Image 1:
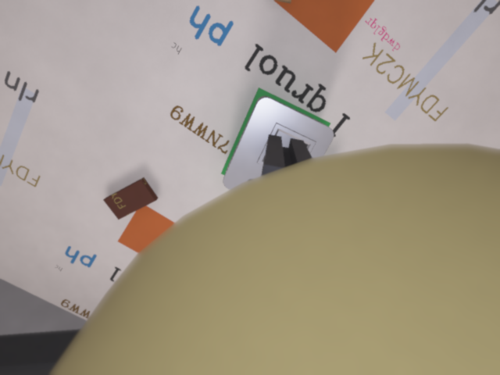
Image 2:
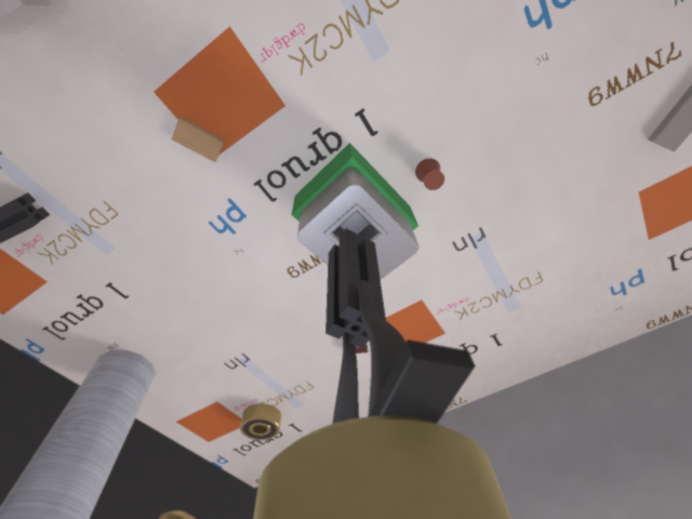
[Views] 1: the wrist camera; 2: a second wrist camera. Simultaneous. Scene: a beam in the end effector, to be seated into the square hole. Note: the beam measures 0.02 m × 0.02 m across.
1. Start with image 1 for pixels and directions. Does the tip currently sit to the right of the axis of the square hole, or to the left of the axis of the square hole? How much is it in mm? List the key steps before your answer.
Tip at (282, 154), square hole at (286, 152)
Gap along the axis ≈ 12.4 mm
Pushed straight in, it lands at (280, 149)
Its miss has a component of 5.6 px to the left
Scale that way ≈ 1.6 px/mm
Offset = 5.6 / 1.6 = 3.5 mm
Answer: left, 3.5 mm
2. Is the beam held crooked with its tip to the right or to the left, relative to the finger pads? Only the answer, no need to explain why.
right
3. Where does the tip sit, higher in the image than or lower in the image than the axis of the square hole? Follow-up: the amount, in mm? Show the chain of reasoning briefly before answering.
Tip at (282, 154), square hole at (286, 152)
Gap along the axis ≈ 12.4 mm
Pushed straight in, it lands at (280, 149)
Its miss has a component of 3.2 px toward the top of the picture
Scale that way ≈ 1.57 px/mm
Offset = 3.2 / 1.57 = 2.0 mm
Answer: higher, 2.0 mm
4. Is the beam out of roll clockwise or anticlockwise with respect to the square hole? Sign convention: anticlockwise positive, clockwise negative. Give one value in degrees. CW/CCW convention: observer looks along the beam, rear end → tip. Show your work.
Across its tip, its midline runs from (265, 151) to (299, 157)
Matched to the square hole, that would run from (266, 146) to (297, 161)
So it's rolled about 16° anticlockwise
Answer: 16
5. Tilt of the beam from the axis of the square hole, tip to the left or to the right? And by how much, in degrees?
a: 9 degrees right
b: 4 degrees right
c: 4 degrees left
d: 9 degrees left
b
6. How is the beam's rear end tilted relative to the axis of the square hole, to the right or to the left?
left
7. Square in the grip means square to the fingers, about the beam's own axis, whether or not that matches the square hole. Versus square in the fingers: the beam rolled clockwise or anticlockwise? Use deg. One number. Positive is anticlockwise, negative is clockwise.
-15
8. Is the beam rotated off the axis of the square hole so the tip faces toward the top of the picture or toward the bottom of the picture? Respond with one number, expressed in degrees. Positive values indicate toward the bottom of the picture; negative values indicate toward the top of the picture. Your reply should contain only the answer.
0
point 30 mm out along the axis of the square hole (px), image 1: (291, 166)
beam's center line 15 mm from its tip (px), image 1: (283, 160)
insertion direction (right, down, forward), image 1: [0.03, -0.36, 0.93]
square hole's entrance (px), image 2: (355, 233)
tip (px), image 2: (351, 247)
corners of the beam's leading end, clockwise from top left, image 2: (345, 228), (375, 242), (356, 266), (328, 252)
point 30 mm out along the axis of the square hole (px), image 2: (359, 260)
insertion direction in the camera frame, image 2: [-0.04, -0.55, 0.83]
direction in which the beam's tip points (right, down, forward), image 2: [-0.02, -0.60, 0.80]
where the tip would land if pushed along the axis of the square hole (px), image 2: (350, 237)
